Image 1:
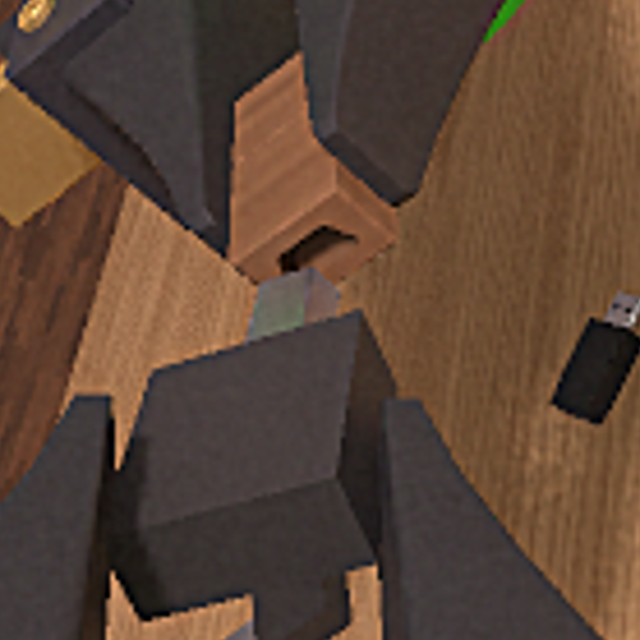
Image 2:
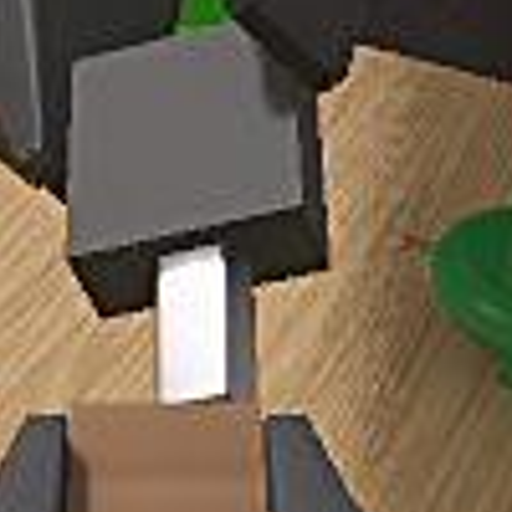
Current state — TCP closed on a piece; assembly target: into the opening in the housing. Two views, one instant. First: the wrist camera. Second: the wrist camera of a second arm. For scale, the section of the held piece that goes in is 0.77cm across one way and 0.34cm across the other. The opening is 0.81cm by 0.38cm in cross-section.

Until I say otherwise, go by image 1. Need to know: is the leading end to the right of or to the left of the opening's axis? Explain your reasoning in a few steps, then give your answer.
Leading end at (293, 289), opening at (313, 254)
Gap along the axis ≈ 2.8 mm
Pushed straight in, it lands at (293, 268)
Its miss has a component of 19.9 px to the left
Scale that way ≈ 11.43 px/mm
Offset = 19.9 / 11.43 = 1.7 mm
=> Left

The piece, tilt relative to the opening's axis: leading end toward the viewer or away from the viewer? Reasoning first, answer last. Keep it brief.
If it were straight, the piece would be seen about 40° from end-on
It's seen about 33° from end-on
Its rear end leans 40 - 33 = 7° toward the viewer, so its leading end points away from the viewer
=> Away

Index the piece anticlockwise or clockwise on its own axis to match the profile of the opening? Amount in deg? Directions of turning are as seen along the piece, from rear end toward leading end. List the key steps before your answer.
Across its leading end, its midline runs from (254, 300) to (333, 277)
Matched to the opening, that would run from (262, 311) to (326, 266)
So it's rolled about 19° clockwise
=> 19 degrees anticlockwise

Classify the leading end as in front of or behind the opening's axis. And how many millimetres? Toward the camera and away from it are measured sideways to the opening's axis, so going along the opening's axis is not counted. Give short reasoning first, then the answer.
Image 1: leading end at (293, 289), opening at (313, 254)
Image 2: leading end at (200, 413), opening at (166, 442)
Let g be the gap along the axis, d the offset away from image 1's camera, and s the offset to the right in image 1
s ≈ -1.7 mm
In image 1 it looks 3.0 mm out along the axis: 0.62 g + 0.78 d + 0.01 s = 3.0
In image 2 it looks 2.0 mm out along the axis: 0.7 g - 0.53 d - 0.48 s = 2.0
Solving: g = 2.9 mm, d = 1.6 mm
=> 1.6 mm behind

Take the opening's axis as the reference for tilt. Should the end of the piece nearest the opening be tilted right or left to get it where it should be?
left

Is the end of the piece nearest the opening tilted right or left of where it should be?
right

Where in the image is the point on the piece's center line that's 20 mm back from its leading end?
(263, 427)

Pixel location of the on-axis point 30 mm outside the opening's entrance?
(317, 511)

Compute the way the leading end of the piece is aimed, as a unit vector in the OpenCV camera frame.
[0.14, -0.42, 0.90]

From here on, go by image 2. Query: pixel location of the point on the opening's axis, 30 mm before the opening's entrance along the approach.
(167, 177)

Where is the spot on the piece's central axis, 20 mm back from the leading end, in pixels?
(197, 199)

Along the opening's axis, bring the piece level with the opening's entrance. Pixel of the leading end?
(201, 442)
